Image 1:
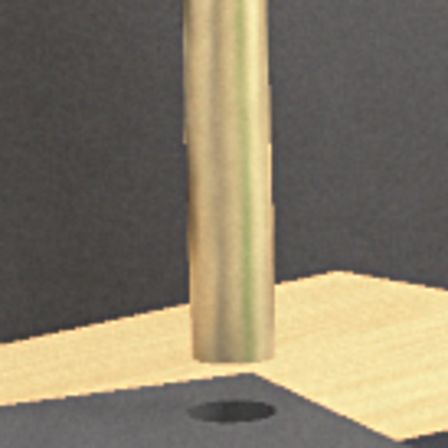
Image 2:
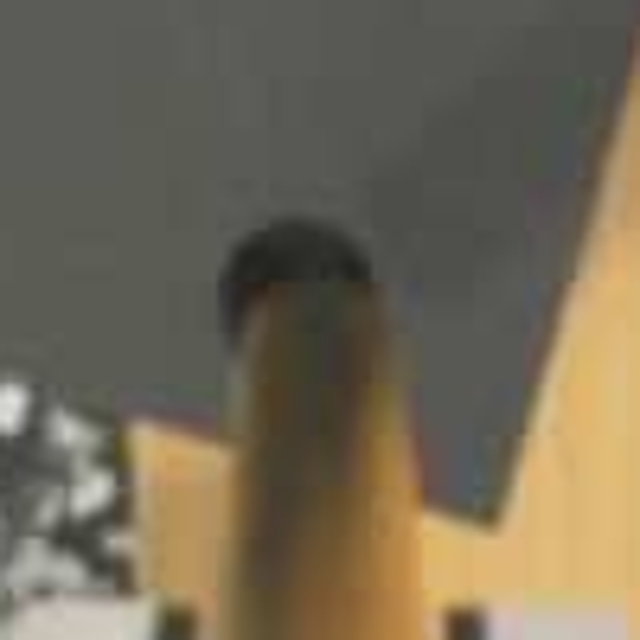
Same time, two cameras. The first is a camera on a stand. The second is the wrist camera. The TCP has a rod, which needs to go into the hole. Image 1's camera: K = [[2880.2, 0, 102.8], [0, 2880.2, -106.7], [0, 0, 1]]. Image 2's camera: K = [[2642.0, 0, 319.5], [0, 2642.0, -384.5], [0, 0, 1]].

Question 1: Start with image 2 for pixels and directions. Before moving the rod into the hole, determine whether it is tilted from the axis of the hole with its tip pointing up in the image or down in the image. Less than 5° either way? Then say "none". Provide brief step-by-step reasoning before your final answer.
Tip at (320, 354)
50 mm back along its center line: (320, 620)
If it were straight, that would be at (294, 591)
The difference has a component of 29.3 px down in the image
At about 19.25 px/mm, that's 29.3 / 19.25 = 1.5 mm
Its rear end leans asin(1.5 / 50) = 2° that way, so its tip points up in the image
Answer: none

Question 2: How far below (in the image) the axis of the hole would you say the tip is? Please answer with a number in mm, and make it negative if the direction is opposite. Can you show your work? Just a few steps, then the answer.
Tip at (320, 354), hole at (297, 300)
Gap along the axis ≈ 6.7 mm
Pushed straight in, it lands at (322, 331)
Its miss has a component of 31.7 px down in the image
Scale that way ≈ 13.62 px/mm
Offset = 31.7 / 13.62 = 2.3 mm
Answer: 2.3

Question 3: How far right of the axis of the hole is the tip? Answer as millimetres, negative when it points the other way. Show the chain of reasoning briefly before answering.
Tip at (320, 354), hole at (297, 300)
Gap along the axis ≈ 6.7 mm
Pushed straight in, it lands at (322, 331)
Its miss has a component of 25.3 px right
Scale that way ≈ 13.51 px/mm
Offset = 25.3 / 13.51 = 1.9 mm
Answer: 1.9
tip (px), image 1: (233, 356)
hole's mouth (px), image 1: (231, 411)
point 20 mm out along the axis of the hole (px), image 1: (226, 261)
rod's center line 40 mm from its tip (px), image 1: (225, 56)
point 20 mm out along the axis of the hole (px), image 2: (286, 368)
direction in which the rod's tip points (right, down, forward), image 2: [0.00, 0.00, 1.00]
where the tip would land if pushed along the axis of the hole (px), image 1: (235, 405)

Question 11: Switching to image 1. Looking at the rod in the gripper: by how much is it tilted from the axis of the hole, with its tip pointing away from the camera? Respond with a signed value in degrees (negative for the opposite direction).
-2
